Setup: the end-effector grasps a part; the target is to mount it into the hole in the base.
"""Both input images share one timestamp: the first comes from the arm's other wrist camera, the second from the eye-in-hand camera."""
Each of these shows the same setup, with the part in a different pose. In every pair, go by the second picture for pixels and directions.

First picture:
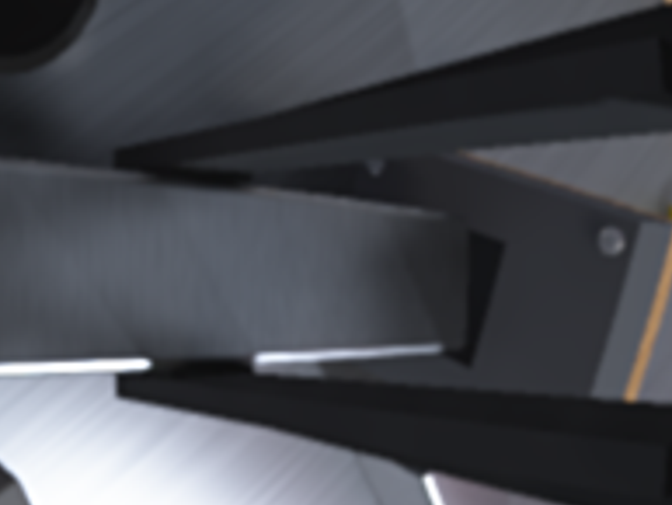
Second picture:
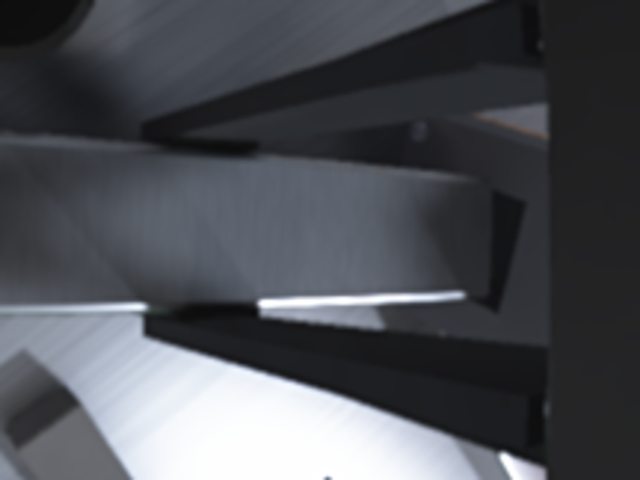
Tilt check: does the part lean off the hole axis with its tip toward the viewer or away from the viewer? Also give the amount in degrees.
2° away

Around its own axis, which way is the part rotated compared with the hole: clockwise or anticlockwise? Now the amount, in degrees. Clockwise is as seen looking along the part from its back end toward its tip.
17° anticlockwise
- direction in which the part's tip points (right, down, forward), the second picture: [0.84, 0.02, 0.54]

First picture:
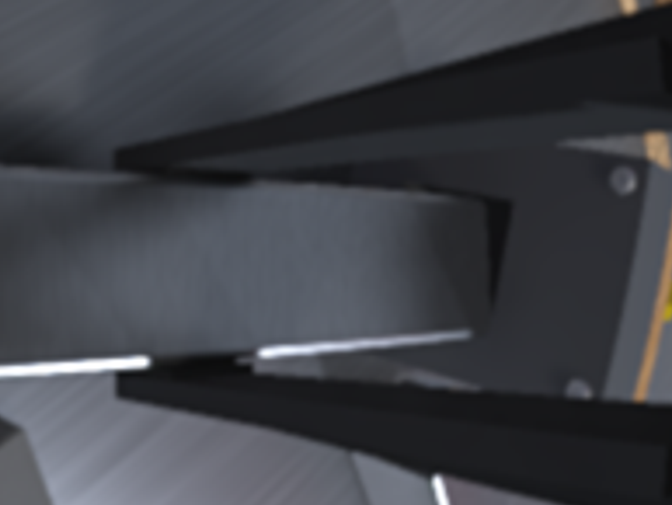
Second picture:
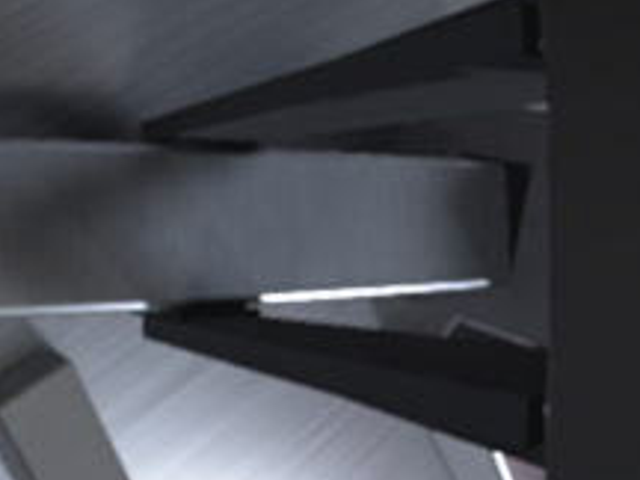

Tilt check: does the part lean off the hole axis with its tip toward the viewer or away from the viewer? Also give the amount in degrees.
5° toward

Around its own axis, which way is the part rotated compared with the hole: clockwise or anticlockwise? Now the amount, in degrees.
14° anticlockwise
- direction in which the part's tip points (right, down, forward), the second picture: [0.88, -0.01, 0.47]

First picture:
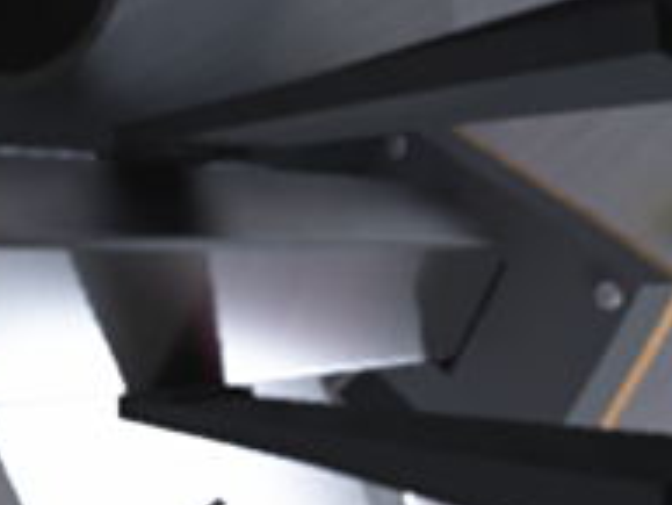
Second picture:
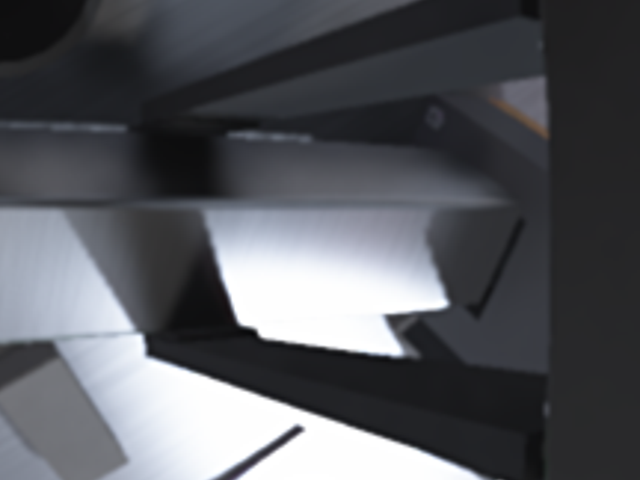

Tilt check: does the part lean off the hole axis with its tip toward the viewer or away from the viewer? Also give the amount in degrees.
0°

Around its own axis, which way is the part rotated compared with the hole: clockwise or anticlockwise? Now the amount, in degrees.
1° anticlockwise
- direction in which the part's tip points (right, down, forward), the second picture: [0.88, -0.01, 0.47]

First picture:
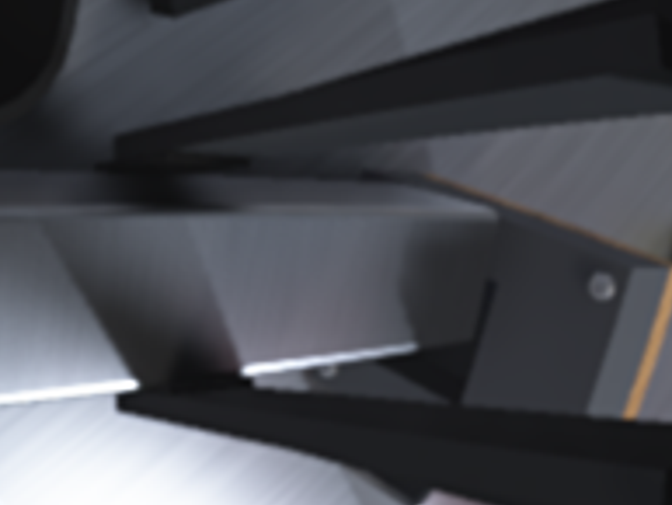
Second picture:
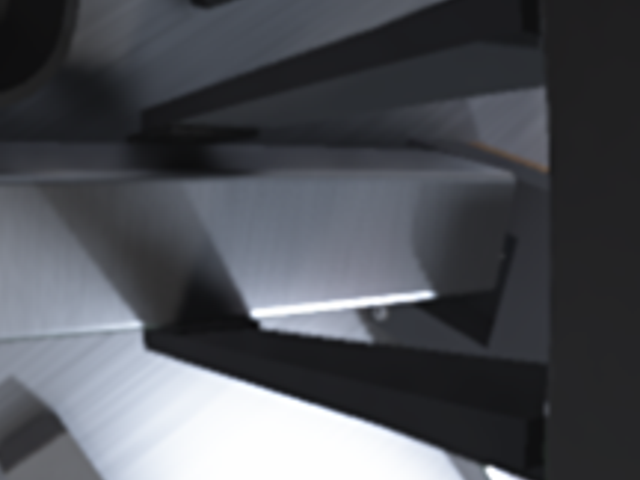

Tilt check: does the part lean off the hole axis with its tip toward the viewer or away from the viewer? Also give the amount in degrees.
0°

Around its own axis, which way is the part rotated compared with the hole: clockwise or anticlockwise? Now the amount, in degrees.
3° anticlockwise
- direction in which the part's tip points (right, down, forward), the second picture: [0.88, -0.03, 0.47]

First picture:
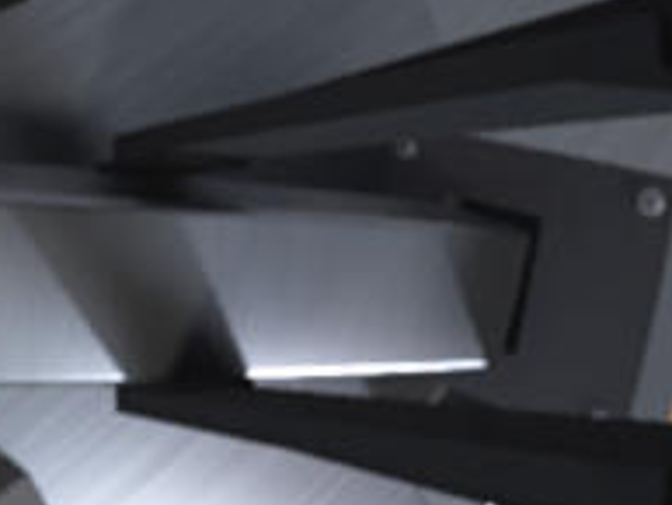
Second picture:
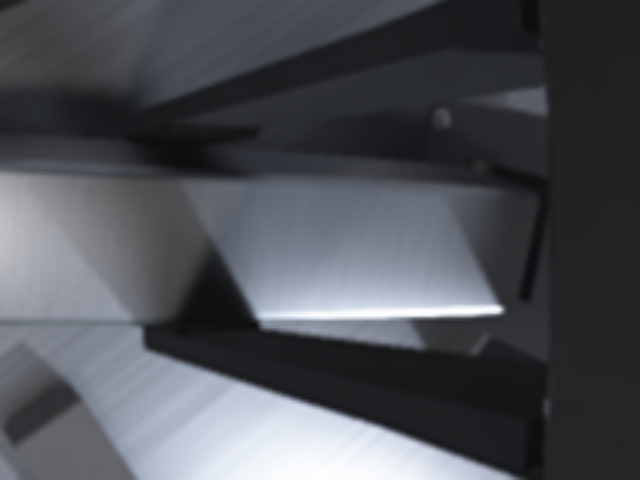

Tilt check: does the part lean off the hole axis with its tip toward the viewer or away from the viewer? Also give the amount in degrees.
5° toward

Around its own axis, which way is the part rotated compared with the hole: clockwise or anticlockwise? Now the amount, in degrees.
2° clockwise
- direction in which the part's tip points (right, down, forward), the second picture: [0.93, 0.03, 0.36]
